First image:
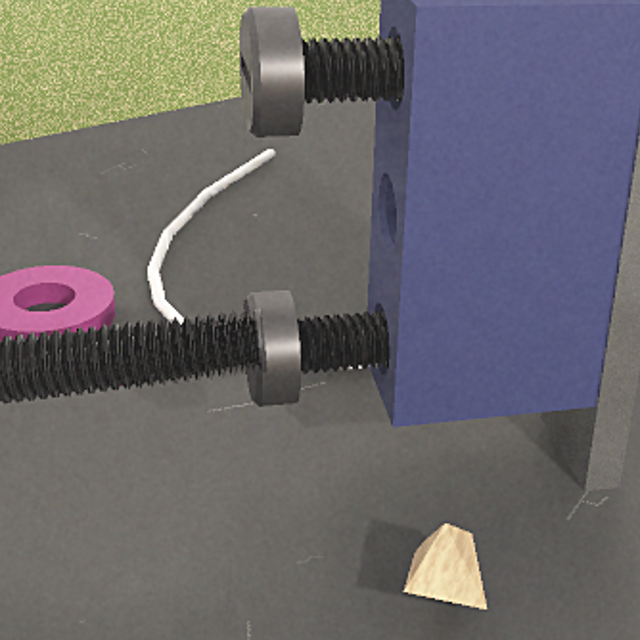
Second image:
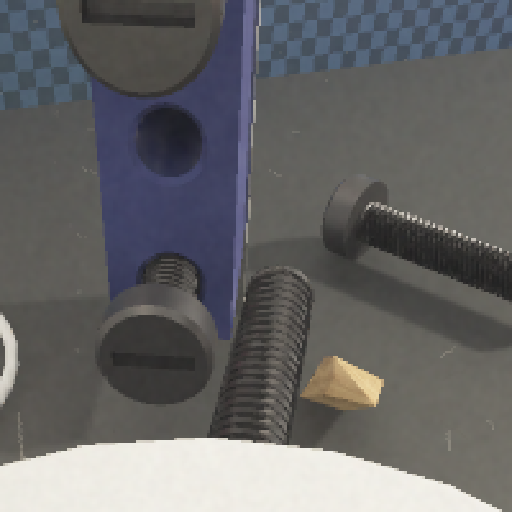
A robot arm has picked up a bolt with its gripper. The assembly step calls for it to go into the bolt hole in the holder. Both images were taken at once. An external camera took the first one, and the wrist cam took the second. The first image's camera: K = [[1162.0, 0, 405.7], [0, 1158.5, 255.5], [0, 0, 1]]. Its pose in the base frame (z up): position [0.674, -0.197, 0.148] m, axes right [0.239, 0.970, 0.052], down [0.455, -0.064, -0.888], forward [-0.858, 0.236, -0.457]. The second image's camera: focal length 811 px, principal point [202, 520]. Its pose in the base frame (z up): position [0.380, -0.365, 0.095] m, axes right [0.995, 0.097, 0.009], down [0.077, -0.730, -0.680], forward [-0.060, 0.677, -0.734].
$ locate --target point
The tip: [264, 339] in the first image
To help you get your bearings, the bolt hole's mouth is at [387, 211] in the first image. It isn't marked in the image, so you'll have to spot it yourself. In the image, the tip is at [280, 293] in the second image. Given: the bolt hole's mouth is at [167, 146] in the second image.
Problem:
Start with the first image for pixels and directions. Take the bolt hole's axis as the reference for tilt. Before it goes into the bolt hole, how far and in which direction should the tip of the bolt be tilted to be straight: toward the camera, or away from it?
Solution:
8° away from the camera

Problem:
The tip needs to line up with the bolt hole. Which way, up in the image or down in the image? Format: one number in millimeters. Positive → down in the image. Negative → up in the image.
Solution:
-36.6

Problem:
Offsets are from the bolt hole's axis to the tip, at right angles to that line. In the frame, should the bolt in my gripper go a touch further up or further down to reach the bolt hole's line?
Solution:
up

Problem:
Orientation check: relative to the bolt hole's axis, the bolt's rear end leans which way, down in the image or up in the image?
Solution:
down

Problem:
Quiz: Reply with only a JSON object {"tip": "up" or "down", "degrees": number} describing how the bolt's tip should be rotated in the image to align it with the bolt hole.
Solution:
{"tip": "down", "degrees": 2}

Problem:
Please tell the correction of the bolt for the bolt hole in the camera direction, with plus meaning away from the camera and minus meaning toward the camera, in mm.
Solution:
+23.1 mm
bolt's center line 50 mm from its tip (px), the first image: [90, 360]
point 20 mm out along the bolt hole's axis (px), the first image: [325, 215]
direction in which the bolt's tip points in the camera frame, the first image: [0.99, -0.11, 0.11]
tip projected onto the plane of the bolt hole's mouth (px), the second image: [285, 218]
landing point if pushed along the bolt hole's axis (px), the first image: [412, 327]
